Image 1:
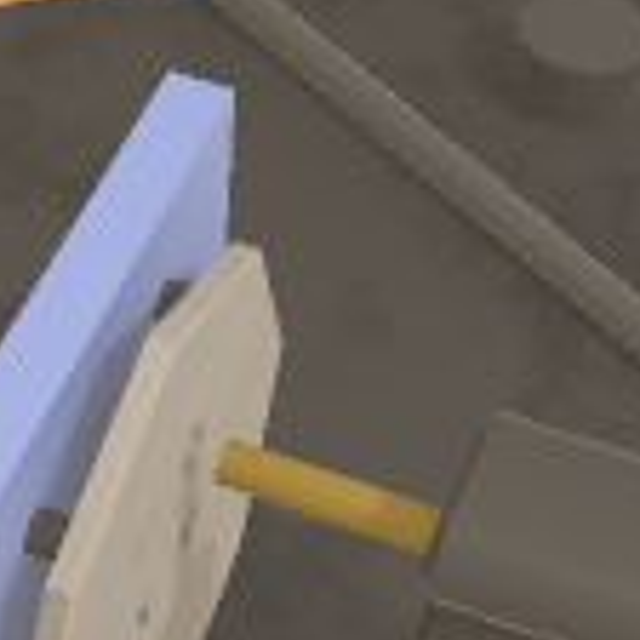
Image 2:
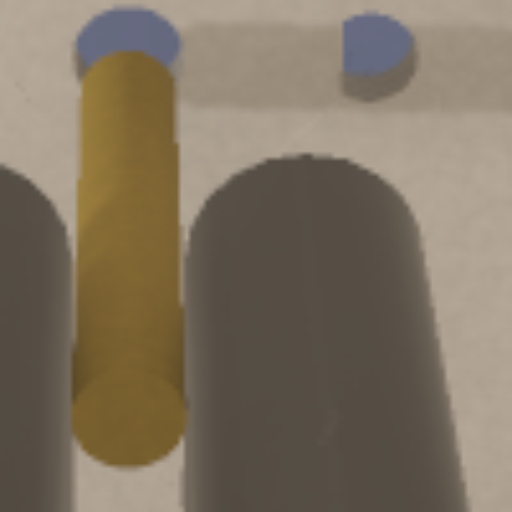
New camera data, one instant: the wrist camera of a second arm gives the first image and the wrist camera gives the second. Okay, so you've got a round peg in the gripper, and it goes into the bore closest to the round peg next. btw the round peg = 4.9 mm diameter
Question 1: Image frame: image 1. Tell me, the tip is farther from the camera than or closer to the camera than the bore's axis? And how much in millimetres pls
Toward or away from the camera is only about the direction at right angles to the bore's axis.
Closer, 0.3 mm
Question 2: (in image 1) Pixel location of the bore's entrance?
(193, 447)
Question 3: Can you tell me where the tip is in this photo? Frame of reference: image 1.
(223, 460)
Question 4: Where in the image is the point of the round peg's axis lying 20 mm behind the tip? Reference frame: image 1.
(405, 522)
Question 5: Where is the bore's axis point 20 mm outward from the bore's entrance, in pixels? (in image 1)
(374, 508)
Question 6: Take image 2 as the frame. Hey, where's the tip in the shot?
(128, 93)
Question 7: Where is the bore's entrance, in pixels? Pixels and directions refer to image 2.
(128, 57)
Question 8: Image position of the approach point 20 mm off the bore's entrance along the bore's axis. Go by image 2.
(127, 241)
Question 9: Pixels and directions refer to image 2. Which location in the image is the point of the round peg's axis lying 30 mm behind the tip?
(128, 402)
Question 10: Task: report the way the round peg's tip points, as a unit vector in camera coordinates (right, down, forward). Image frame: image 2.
[0.00, -0.42, 0.91]
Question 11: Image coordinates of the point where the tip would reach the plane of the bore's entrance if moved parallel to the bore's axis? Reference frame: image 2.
(128, 64)
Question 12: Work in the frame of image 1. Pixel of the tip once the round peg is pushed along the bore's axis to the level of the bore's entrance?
(192, 450)
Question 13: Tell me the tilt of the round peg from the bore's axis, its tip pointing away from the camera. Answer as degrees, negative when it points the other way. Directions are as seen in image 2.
0
